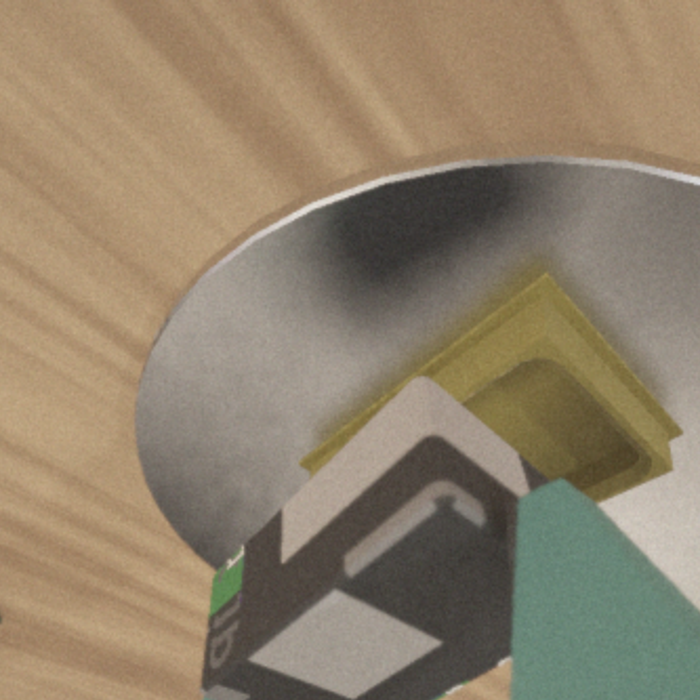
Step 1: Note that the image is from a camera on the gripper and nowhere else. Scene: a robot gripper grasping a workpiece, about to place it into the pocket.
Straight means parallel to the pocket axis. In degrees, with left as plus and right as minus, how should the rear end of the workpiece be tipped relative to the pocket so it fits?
+9°

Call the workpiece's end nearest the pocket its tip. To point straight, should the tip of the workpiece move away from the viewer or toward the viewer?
toward

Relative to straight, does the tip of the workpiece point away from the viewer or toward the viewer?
away

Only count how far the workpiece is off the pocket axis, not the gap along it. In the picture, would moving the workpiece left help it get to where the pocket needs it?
No

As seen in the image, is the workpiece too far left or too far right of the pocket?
Too far left

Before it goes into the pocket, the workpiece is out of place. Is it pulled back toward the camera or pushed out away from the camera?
Pulled back

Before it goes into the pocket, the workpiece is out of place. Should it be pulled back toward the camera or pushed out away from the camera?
Pushed out
